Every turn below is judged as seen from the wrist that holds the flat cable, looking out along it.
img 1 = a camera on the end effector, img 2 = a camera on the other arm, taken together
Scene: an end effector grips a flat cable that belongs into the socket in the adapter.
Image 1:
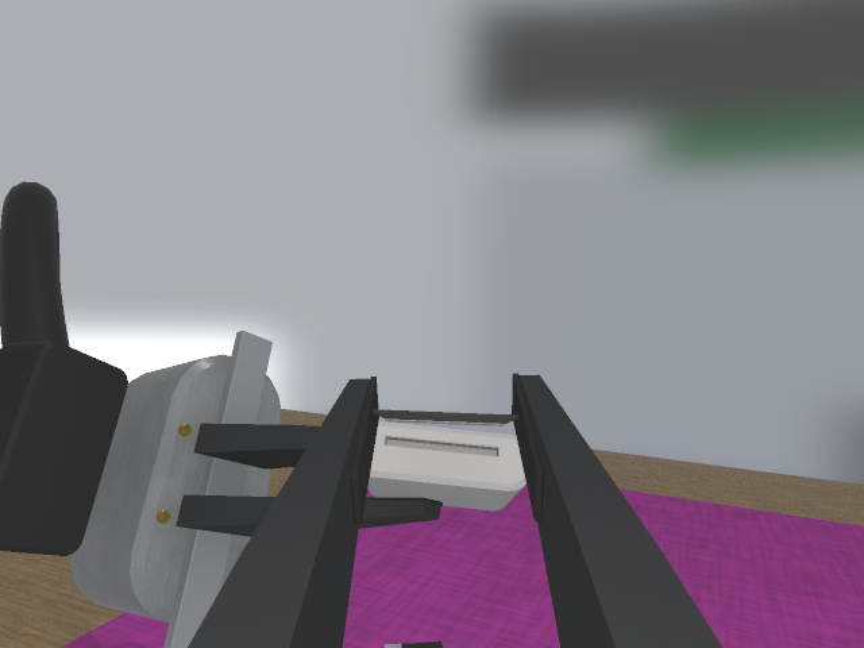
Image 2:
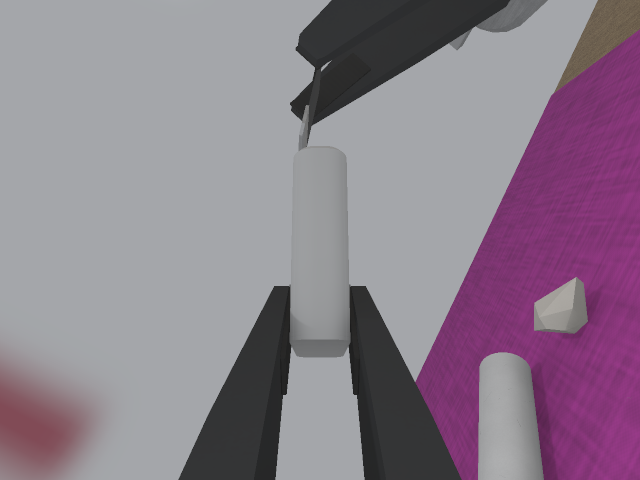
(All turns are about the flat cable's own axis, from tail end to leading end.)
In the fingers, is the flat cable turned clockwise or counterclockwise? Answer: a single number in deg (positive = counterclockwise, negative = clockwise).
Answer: -3
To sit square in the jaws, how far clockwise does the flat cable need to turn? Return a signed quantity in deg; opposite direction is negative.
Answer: -3
